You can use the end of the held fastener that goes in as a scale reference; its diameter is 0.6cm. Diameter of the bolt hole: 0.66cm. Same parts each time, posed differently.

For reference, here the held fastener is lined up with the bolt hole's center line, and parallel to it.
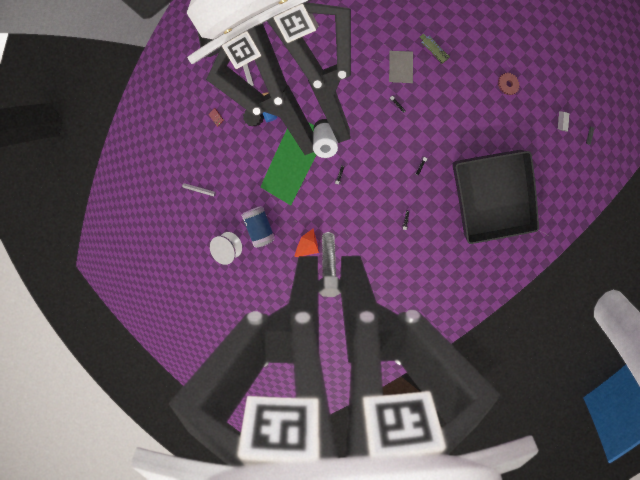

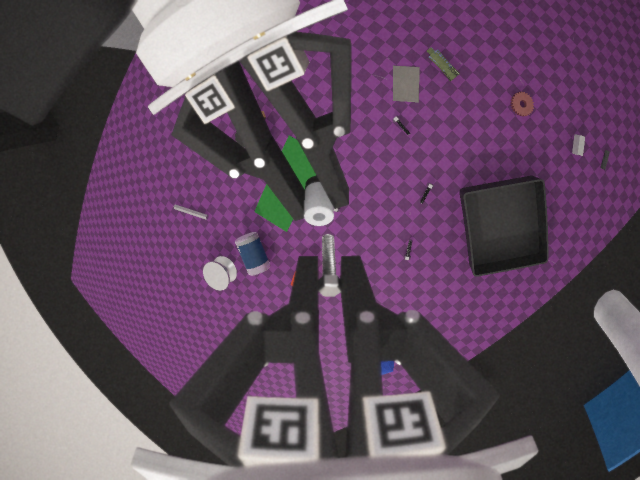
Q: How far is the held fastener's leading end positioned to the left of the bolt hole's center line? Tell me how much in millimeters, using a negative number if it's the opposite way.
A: -4.3
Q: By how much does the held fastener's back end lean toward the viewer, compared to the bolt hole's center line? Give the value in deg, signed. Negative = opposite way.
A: 5

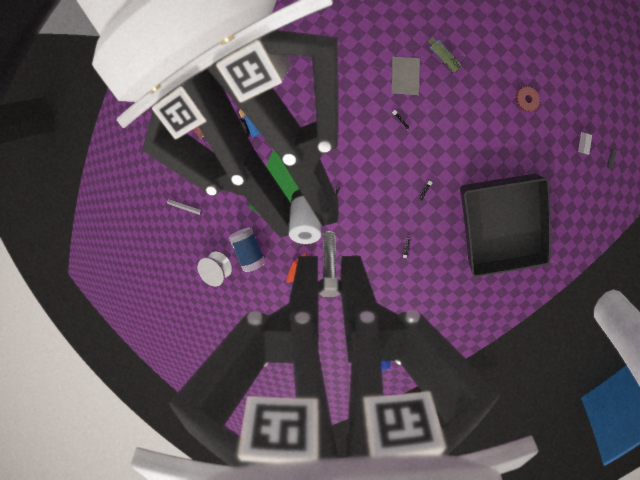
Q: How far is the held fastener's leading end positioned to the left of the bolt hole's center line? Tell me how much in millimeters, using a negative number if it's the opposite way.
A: -11.4
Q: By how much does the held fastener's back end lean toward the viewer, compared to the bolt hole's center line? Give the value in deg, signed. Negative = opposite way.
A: -2

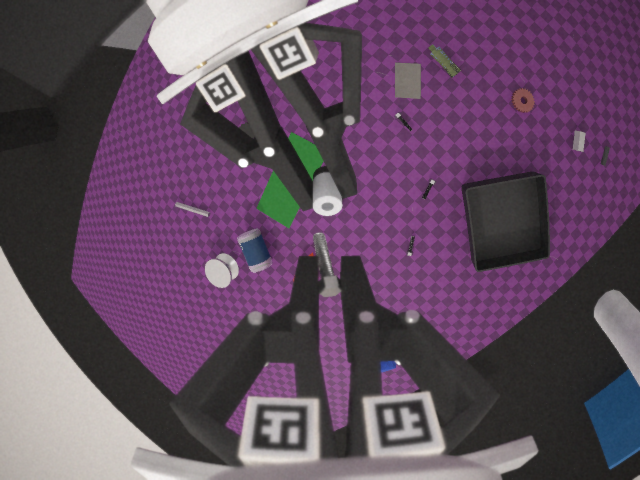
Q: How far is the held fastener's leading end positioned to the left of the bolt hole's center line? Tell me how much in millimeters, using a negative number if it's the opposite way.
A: 4.7
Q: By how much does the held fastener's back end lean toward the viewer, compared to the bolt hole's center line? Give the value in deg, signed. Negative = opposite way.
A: 0

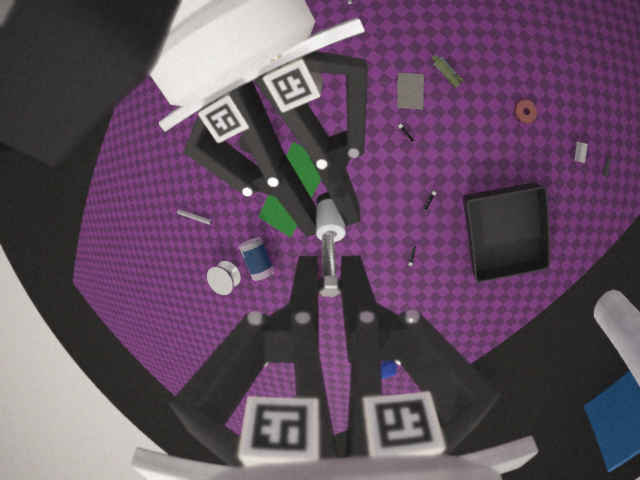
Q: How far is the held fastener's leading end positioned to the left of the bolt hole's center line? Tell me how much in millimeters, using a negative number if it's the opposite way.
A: 1.5
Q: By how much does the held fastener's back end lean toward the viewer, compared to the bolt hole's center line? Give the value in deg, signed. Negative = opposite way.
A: 1

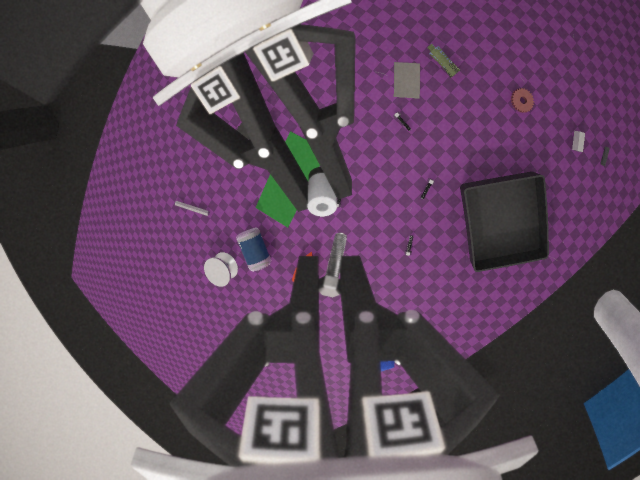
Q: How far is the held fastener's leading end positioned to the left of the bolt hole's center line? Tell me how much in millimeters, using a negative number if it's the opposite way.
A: -8.7

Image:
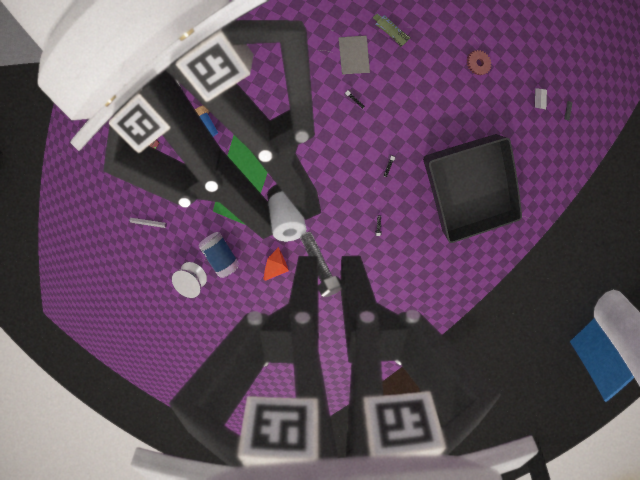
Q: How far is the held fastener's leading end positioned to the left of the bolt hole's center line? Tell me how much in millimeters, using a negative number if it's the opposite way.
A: -6.9
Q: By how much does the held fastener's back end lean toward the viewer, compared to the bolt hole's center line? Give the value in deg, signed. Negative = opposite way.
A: -6

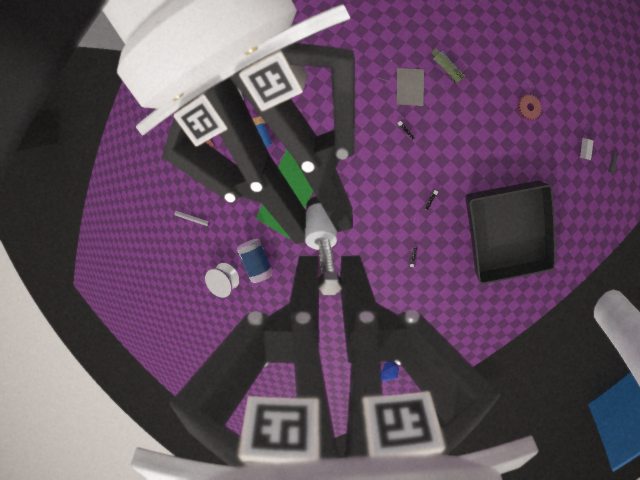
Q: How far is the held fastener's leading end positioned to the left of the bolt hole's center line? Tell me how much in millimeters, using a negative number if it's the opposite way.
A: -1.6
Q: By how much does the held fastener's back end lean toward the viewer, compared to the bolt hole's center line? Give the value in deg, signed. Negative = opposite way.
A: 15
